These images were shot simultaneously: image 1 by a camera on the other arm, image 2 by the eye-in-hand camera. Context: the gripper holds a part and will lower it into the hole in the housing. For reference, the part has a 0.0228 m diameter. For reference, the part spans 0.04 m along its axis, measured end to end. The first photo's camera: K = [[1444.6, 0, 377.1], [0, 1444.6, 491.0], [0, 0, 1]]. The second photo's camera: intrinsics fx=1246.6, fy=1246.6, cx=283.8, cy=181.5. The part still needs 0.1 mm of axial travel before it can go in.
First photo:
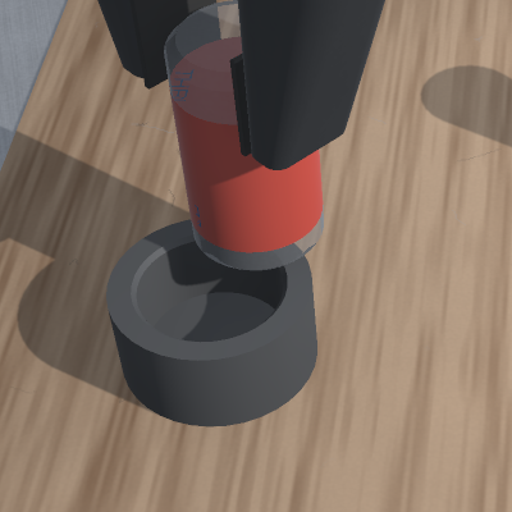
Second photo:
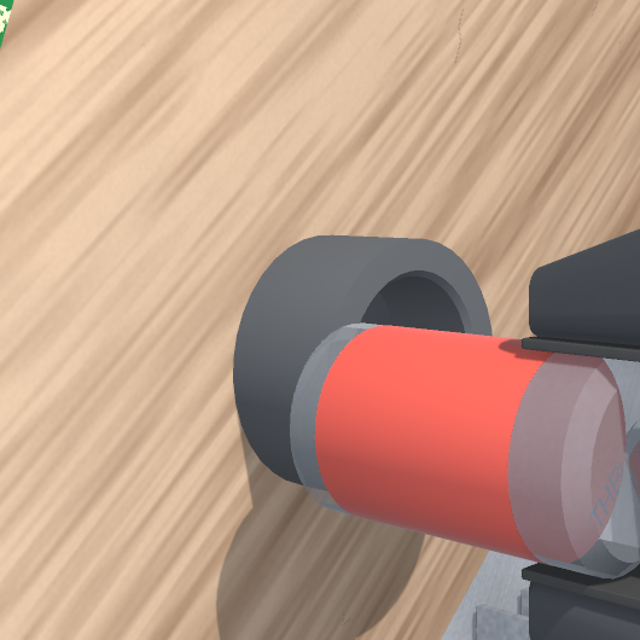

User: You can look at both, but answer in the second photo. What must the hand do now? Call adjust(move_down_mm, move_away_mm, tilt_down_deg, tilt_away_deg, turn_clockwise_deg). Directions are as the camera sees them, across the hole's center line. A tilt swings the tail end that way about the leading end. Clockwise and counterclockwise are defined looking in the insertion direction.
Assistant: adjust(-6.7, 13.3, 0, 0, 0)
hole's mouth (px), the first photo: x=209, y=285
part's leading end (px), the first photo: x=259, y=233
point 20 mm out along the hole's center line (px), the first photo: x=194, y=193
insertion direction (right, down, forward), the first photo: [0.02, 0.62, 0.79]
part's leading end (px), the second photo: x=343, y=414
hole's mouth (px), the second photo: x=415, y=371
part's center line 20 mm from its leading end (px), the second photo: x=475, y=438
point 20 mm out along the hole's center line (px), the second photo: x=546, y=389
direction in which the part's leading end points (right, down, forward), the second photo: [-0.71, 0.00, 0.70]
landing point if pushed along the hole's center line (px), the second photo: x=342, y=414
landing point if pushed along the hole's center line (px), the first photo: x=259, y=234
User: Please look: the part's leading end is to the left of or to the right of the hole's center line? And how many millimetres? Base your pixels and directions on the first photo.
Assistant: 9.8 mm right
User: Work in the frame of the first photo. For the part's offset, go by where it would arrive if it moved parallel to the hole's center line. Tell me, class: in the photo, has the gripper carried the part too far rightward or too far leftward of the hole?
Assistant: It has carried it too far rightward.
